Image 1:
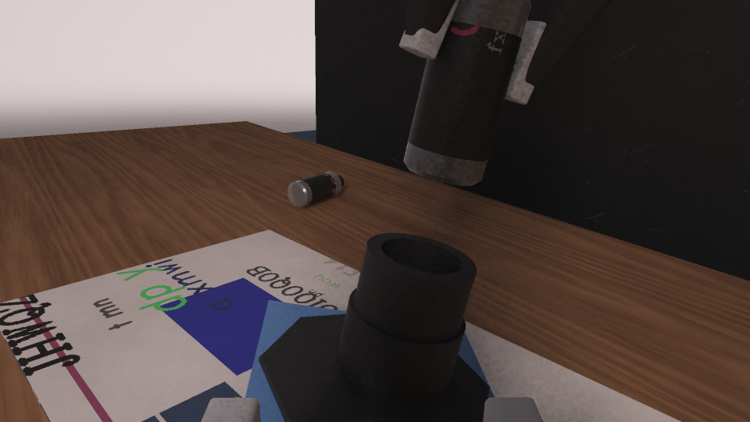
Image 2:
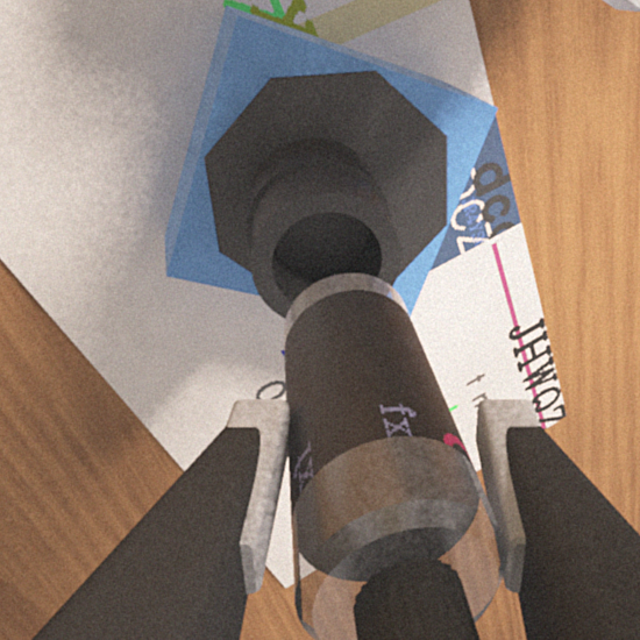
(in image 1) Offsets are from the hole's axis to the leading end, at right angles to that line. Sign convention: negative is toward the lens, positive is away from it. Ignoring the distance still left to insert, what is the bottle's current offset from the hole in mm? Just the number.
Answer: -1.2

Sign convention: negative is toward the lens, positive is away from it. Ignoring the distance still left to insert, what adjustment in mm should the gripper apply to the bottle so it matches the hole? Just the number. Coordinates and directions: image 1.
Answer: 1.2

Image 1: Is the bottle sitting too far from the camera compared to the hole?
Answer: No
